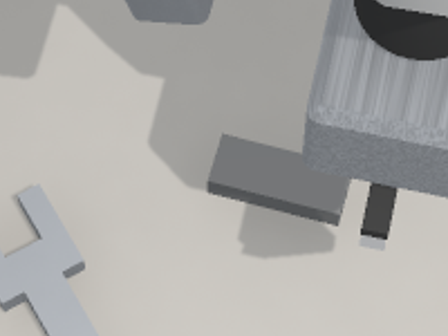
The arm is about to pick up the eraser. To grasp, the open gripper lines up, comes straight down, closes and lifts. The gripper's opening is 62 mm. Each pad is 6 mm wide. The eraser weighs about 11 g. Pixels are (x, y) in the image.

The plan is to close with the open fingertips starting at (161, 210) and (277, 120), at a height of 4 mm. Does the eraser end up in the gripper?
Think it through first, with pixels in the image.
Way in: clear.
The fingers overlap it by 8 mm from their tips.
They meet a corner or a slope.
That's too steep for friction to hold.
Answer: No.
